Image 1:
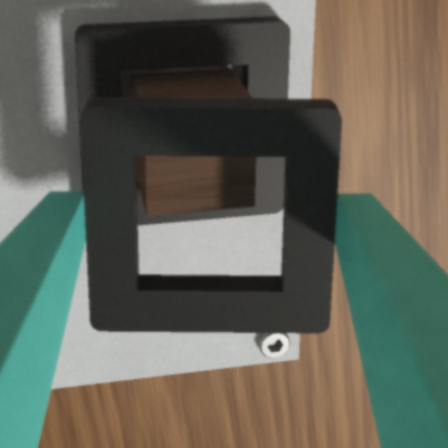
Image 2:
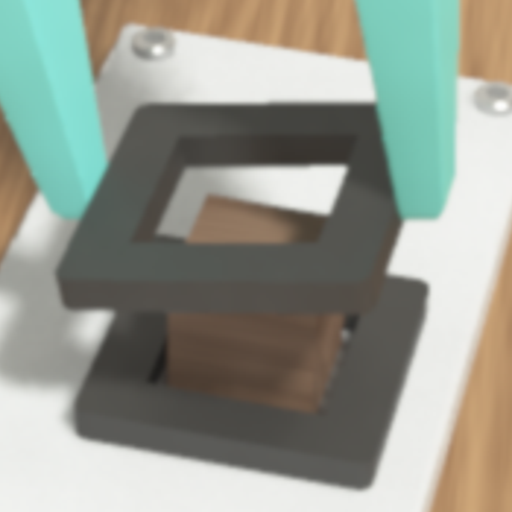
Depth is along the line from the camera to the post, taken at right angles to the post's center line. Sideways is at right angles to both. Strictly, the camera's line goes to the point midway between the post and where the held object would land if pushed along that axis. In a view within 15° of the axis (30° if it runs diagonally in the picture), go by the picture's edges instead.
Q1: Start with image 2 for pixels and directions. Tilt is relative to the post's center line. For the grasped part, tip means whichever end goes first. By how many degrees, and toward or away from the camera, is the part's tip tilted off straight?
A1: 2 degrees, toward the camera.
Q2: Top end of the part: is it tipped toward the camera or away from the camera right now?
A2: away
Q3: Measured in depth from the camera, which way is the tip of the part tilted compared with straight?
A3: Toward the camera
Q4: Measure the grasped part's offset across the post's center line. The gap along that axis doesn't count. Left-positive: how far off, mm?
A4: 1.1 mm
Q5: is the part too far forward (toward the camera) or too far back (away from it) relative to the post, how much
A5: too far forward, 4.5 mm
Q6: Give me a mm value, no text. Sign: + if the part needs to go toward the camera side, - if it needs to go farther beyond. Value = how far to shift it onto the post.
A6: -4.5
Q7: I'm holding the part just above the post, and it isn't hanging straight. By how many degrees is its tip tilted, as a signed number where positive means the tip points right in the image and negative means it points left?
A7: 11°
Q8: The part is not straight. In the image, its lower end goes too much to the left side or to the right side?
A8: right
